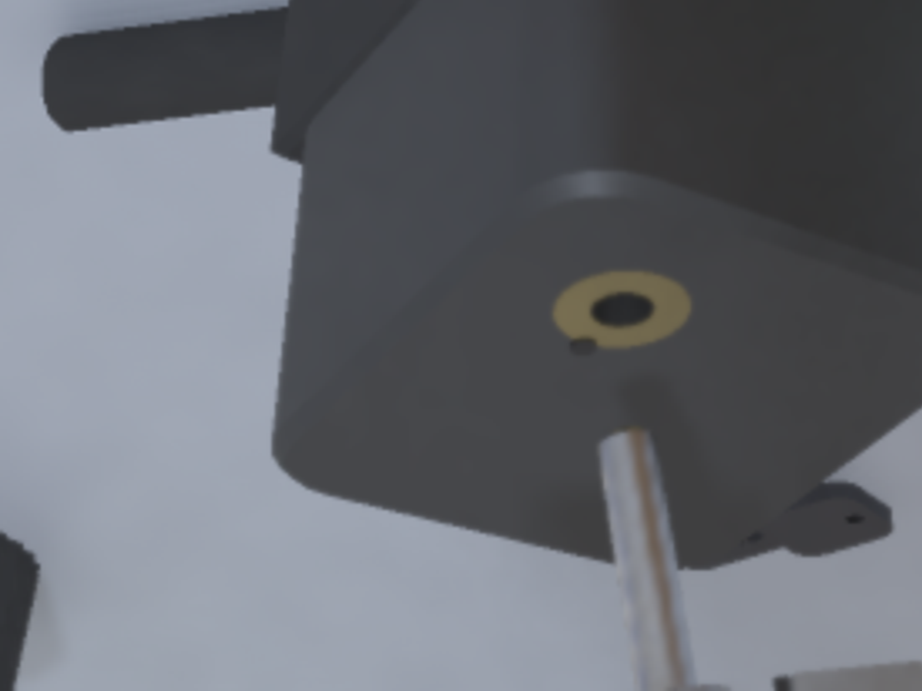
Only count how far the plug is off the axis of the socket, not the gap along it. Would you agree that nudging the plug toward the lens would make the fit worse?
No
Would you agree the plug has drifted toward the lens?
No
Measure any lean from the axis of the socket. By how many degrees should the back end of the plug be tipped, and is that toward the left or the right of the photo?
8°, toward the left.
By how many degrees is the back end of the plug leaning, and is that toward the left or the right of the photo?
8°, toward the right.
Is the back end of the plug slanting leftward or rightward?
It slants rightward.
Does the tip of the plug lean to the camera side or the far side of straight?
It leans to the camera side, by 9°.
